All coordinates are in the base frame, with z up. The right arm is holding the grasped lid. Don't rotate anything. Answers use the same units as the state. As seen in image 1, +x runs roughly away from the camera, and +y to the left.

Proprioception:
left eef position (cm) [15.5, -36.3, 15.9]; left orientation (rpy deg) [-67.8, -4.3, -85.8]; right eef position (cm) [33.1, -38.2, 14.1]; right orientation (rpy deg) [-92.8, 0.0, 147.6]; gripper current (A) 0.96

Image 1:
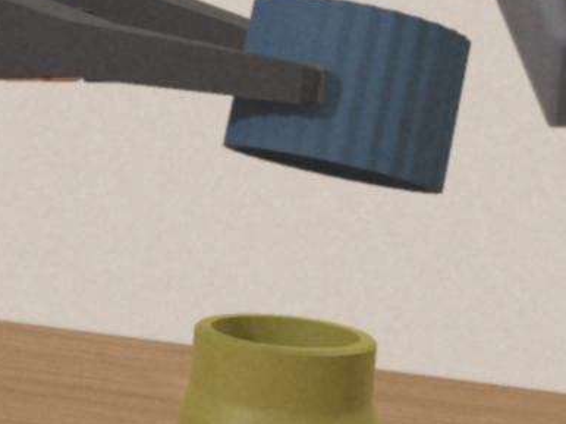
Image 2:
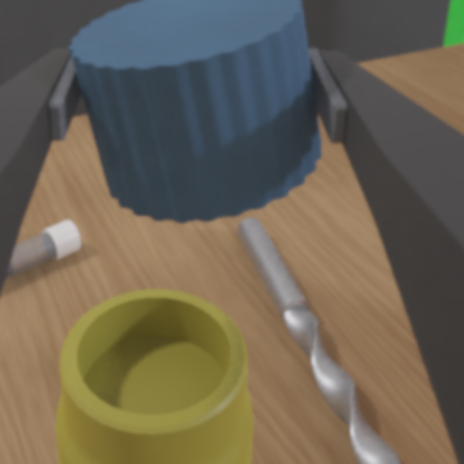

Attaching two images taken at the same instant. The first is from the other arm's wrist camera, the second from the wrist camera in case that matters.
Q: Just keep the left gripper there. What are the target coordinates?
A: [15.5, -36.3, 15.9]
